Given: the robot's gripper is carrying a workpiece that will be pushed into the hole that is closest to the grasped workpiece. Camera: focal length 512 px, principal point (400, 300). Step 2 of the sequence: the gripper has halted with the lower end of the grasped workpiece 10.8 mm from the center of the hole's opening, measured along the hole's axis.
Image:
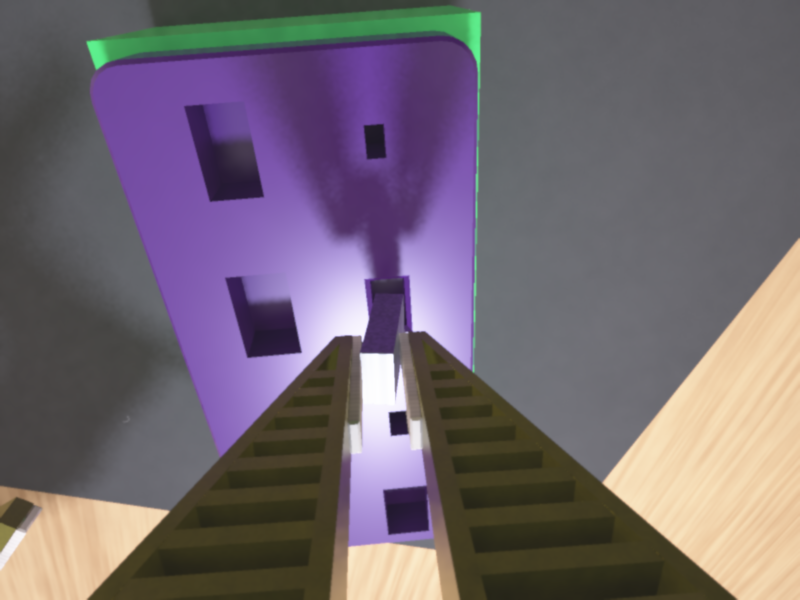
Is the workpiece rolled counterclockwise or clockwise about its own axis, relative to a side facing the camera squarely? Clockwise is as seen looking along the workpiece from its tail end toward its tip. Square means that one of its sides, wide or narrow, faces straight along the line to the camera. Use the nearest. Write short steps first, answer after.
Across its tip, its midline runs from (376, 316) to (404, 316)
Square to the camera, that would run from (376, 313) to (403, 319)
So it's rolled about 11° counterclockwise
Final answer: Counterclockwise
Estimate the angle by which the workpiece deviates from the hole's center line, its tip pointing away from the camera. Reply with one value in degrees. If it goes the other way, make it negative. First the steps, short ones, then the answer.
If it were straight, the workpiece would be seen about 34° from end-on
It's seen about 31° from end-on
Its tail end leans 34 - 31 = 3° toward the camera, so its tip points away from the camera
Final answer: 3
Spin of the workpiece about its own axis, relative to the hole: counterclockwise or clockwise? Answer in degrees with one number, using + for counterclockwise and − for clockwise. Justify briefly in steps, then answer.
Across its tip, its midline runs from (376, 316) to (404, 316)
Matched to the hole, that would run from (376, 316) to (403, 316)
So it's rolled about 2° clockwise
Final answer: -2
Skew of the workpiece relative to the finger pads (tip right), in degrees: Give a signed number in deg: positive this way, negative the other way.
8
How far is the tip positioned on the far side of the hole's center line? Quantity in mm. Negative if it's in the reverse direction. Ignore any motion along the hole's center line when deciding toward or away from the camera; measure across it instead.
-3.2
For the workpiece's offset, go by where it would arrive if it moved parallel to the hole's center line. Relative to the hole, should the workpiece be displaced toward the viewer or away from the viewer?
Away from the viewer
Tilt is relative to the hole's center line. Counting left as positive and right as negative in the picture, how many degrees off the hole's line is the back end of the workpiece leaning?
9°
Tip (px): (390, 316)
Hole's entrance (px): (389, 306)
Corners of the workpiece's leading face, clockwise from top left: (375, 293), (403, 293), (404, 338), (377, 338)
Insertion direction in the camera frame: [-0.07, -0.52, 0.85]
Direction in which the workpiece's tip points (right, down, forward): [0.09, -0.48, 0.87]
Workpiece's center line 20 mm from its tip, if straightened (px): (394, 358)
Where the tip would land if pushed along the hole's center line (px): (388, 297)
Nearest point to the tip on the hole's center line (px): (391, 325)
